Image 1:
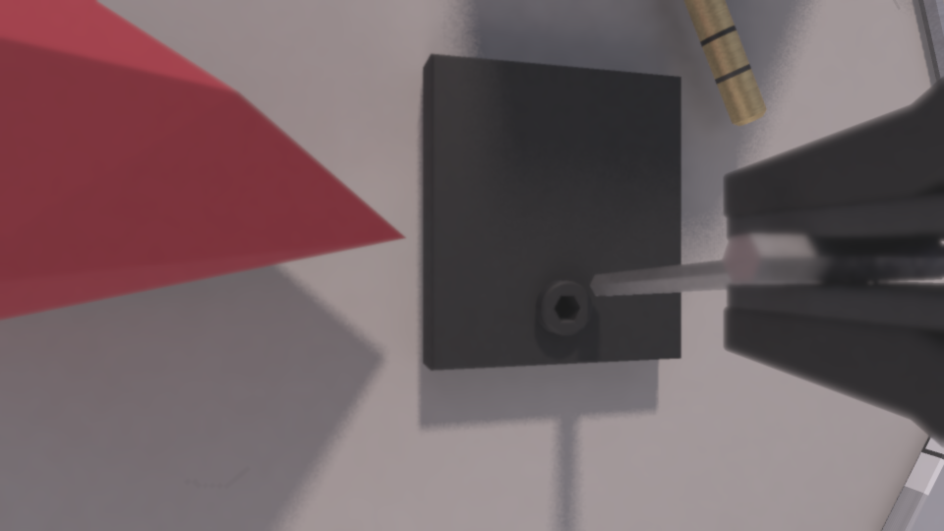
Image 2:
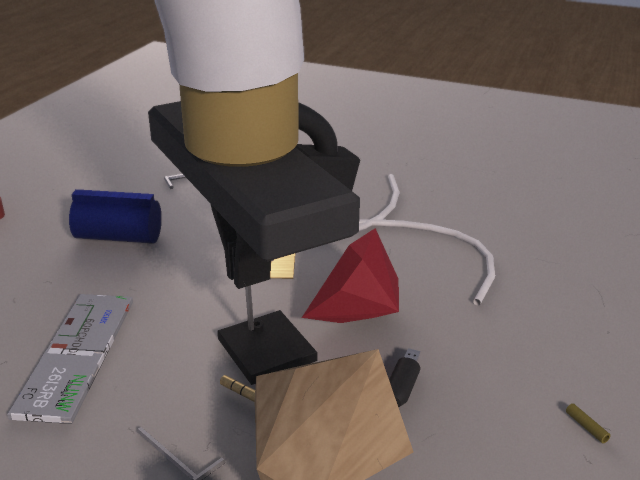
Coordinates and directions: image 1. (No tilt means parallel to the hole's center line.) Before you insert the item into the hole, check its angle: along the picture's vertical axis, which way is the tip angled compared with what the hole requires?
Down

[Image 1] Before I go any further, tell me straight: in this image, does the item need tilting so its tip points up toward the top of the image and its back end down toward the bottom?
Yes

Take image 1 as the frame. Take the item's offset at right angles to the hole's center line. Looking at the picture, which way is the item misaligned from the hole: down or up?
Up

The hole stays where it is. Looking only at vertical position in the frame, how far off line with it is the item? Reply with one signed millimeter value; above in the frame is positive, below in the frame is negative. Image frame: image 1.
+4.5 mm

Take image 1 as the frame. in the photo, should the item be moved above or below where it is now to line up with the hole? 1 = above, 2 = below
2

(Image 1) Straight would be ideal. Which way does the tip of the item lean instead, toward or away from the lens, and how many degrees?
Toward the lens, 2.7°

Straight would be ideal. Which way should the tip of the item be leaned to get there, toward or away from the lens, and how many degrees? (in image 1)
Away from the lens, 2.7°

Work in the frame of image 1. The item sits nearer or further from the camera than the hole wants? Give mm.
Further, 5.0 mm.

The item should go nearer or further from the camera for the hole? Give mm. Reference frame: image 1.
Nearer, 5.0 mm.

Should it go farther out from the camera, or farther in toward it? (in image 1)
Farther in toward the camera, 5.0 mm.
